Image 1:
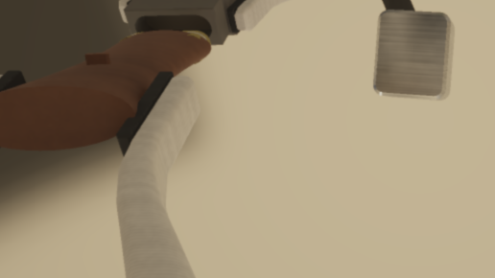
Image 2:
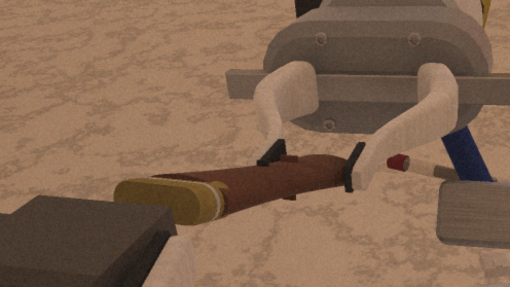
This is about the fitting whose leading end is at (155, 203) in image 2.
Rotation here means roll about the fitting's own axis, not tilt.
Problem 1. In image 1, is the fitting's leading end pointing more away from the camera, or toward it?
away
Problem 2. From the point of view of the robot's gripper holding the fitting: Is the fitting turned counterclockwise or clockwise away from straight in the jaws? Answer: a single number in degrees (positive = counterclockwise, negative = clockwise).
+1
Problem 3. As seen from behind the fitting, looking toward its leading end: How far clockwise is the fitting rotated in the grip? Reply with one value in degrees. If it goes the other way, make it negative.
-1
